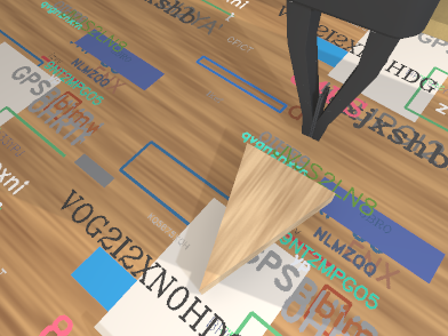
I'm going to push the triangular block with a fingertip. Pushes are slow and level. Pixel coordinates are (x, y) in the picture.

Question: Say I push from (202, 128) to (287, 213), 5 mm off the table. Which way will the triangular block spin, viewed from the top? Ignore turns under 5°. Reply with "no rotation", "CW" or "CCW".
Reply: CW
